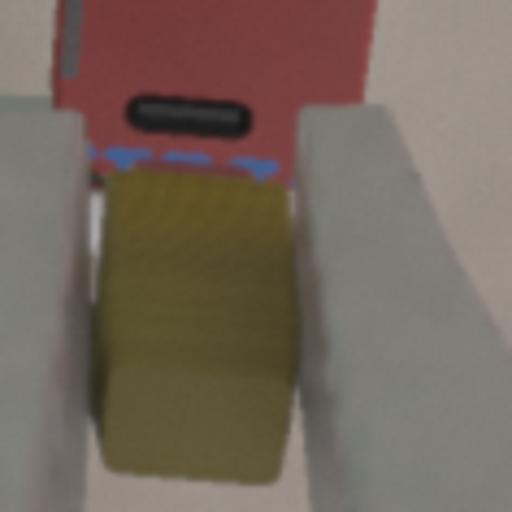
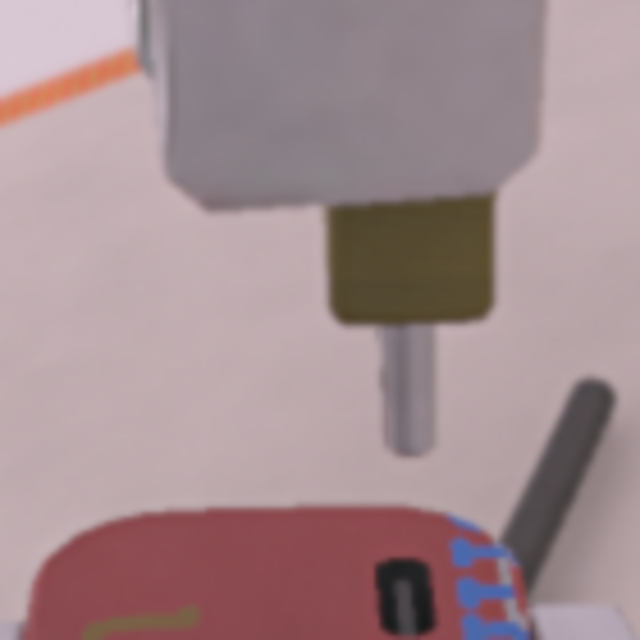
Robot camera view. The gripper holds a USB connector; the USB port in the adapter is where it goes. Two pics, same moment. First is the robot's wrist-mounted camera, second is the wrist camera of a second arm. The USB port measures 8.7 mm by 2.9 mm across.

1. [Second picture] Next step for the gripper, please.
It's lined up and straight, so push it straight in.
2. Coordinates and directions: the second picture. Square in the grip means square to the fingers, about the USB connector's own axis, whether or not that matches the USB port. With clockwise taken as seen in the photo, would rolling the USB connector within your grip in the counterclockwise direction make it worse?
No
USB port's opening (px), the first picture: (189, 117)
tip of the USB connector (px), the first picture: (191, 178)
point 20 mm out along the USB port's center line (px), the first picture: (189, 255)
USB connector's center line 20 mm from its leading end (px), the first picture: (194, 331)
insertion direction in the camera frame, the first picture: [0.04, -0.46, 0.89]
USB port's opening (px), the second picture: (405, 596)
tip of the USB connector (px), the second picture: (407, 423)
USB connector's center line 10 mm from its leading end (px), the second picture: (406, 223)
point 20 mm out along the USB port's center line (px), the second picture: (406, 209)
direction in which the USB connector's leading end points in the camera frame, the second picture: [0.04, 0.86, 0.51]
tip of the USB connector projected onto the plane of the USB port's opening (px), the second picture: (406, 594)
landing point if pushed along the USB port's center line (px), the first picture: (191, 118)
